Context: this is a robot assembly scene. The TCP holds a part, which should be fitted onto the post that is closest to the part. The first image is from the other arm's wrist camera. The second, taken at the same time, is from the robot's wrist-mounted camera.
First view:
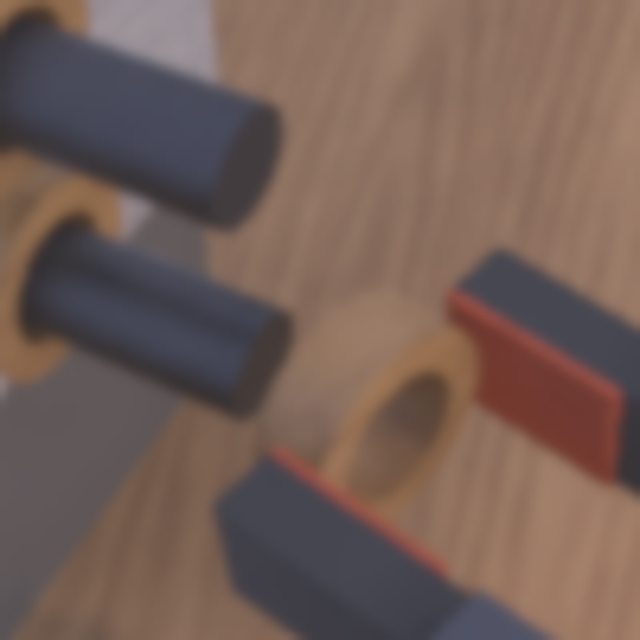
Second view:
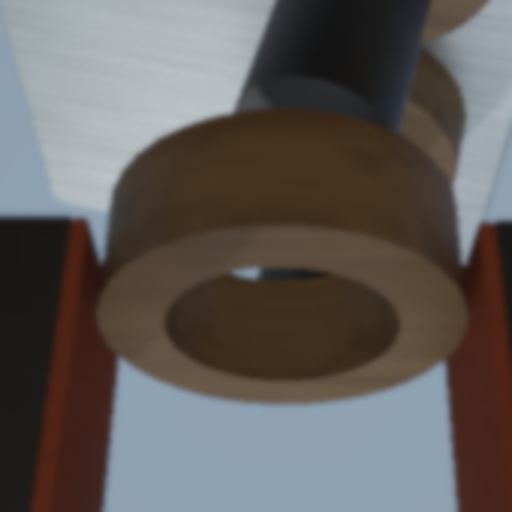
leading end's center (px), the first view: (334, 395)
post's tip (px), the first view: (264, 366)
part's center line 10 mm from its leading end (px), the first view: (391, 433)
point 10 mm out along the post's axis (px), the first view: (329, 394)
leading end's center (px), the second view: (283, 222)
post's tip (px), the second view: (311, 142)
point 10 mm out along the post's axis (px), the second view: (287, 218)
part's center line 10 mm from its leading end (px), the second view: (282, 317)
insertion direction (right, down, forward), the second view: [0.24, -0.82, 0.53]
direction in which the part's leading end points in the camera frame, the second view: [0.01, -0.88, 0.48]
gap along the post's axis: 10.6 mm
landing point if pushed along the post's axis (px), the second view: (308, 141)
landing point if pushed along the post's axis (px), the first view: (265, 365)
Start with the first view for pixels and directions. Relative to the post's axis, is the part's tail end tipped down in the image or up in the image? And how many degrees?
9° down
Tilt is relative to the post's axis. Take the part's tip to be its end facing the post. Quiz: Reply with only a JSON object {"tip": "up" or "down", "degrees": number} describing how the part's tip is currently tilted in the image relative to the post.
{"tip": "up", "degrees": 9}
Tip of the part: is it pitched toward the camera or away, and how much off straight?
Away, 11°
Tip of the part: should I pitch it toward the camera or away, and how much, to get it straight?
Toward, 11°
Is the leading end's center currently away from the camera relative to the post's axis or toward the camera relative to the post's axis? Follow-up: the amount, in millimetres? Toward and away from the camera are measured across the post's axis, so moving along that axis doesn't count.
0.2 mm away
